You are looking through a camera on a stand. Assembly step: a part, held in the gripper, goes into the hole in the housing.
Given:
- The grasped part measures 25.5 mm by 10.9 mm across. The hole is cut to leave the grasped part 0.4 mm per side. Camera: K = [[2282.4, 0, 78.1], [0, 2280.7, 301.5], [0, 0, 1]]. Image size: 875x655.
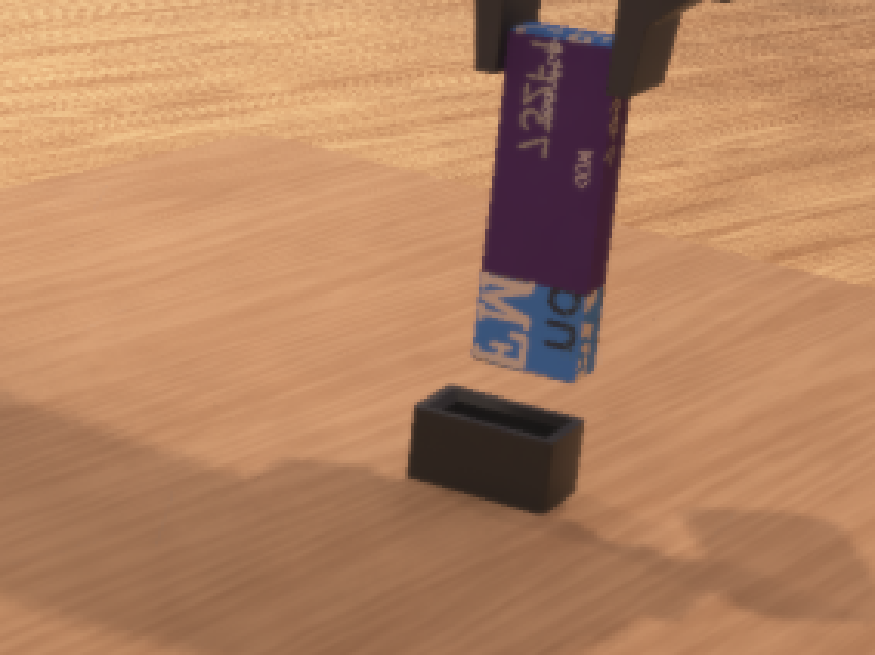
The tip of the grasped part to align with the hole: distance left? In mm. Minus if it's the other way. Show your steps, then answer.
Leading end at (531, 367), hole at (499, 412)
Gap along the axis ≈ 12.4 mm
Pushed straight in, it lands at (525, 417)
Its miss has a component of 26.5 px right
Scale that way ≈ 4.39 px/mm
Offset = 26.5 / 4.39 = 6.0 mm
Answer: 6.0
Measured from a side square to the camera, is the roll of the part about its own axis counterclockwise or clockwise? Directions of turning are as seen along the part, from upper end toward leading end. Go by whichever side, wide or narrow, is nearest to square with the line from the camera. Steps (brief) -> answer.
Across its leading end, its midline runs from (484, 355) to (580, 379)
Square to the camera, that would run from (480, 360) to (584, 373)
So it's rolled about 21° clockwise
Answer: Clockwise
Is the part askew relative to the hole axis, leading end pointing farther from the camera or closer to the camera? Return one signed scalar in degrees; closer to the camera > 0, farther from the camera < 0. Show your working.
If it were straight, the part would be seen about 72° from end-on
It's seen about 71° from end-on
Its upper end leans 72 - 71 = 1° closer to the camera, so its leading end points farther from the camera
Answer: -1
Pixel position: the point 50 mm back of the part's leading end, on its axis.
(558, 157)
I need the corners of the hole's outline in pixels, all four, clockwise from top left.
(437, 405), (458, 392), (562, 420), (541, 433)
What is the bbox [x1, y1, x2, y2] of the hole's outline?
[437, 392, 562, 433]
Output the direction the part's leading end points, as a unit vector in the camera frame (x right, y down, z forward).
[-0.05, 0.95, 0.31]
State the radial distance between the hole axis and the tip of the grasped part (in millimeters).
6.1 mm
